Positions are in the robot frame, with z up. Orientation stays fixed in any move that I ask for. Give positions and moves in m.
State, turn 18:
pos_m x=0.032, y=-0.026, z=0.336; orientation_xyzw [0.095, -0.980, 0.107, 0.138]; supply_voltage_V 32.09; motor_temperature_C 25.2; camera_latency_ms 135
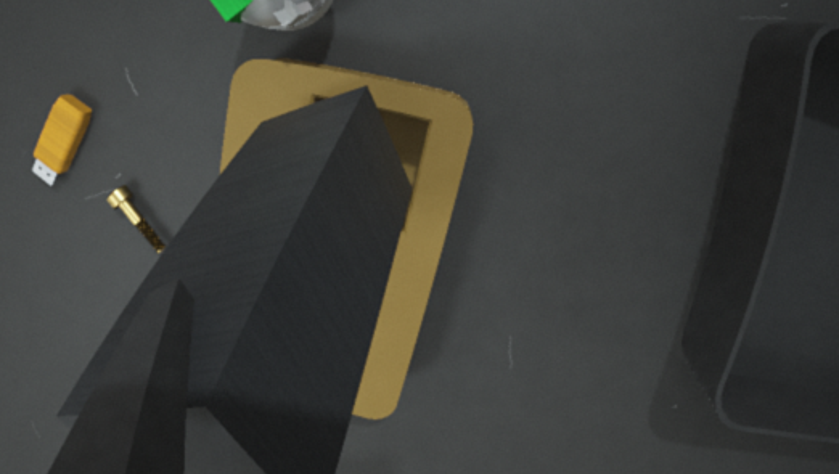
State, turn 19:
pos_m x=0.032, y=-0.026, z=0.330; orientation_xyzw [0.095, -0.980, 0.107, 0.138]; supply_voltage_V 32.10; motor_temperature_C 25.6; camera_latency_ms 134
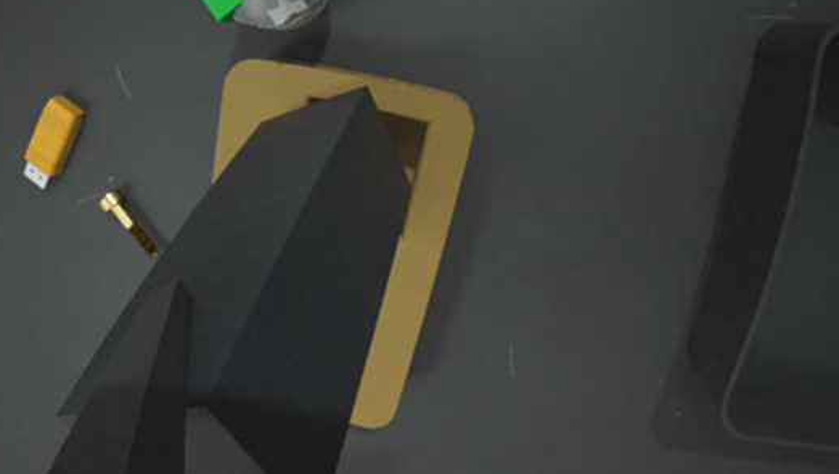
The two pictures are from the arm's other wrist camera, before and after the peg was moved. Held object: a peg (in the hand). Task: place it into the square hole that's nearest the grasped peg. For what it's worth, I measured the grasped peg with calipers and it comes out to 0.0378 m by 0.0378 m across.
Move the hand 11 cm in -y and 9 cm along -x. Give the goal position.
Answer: x=-0.058, y=-0.136, z=0.330

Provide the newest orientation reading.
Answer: [0.095, -0.980, 0.107, 0.138]
